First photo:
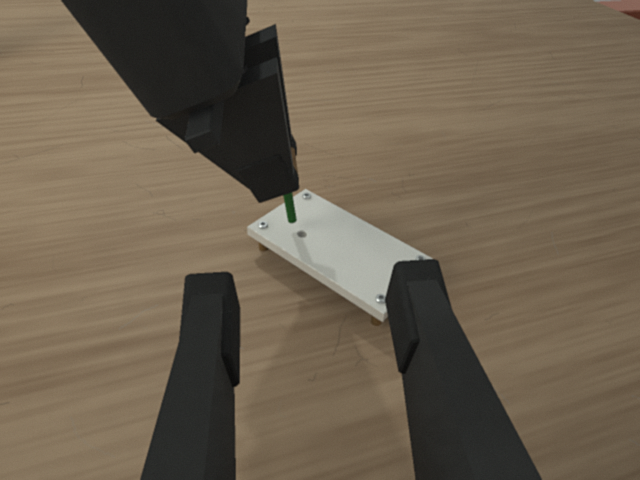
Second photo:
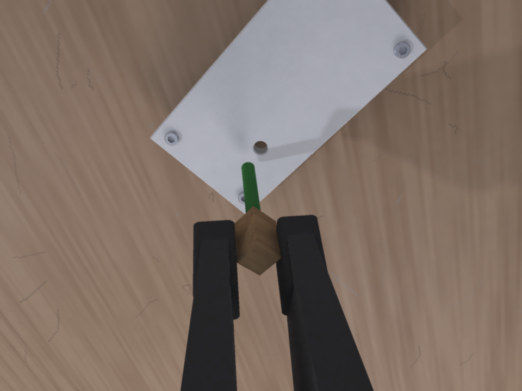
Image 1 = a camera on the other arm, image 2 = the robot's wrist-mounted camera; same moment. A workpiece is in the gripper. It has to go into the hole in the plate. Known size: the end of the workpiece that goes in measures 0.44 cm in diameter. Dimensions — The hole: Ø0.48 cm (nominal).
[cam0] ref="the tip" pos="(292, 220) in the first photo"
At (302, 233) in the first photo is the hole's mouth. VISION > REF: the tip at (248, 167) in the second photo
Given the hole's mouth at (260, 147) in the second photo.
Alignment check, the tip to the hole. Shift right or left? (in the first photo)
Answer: Right
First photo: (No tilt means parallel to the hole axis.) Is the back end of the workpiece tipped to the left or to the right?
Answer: left
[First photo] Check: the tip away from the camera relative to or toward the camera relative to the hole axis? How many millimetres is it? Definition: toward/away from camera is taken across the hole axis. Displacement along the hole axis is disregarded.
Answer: 3.8 mm away
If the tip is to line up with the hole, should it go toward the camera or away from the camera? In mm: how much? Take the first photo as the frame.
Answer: 3.8 mm toward
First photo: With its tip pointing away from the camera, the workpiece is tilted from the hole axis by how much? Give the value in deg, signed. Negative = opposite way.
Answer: 7.1
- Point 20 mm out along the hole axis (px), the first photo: (304, 201)
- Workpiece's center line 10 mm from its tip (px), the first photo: (289, 205)
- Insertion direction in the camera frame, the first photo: [-0.06, 0.74, 0.67]
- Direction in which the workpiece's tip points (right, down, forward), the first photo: [0.08, 0.65, 0.75]
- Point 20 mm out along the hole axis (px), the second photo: (258, 173)
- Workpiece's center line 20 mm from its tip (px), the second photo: (252, 204)
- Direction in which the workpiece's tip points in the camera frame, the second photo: [-0.09, -0.60, 0.80]
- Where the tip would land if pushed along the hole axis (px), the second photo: (248, 161)
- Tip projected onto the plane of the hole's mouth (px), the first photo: (292, 228)
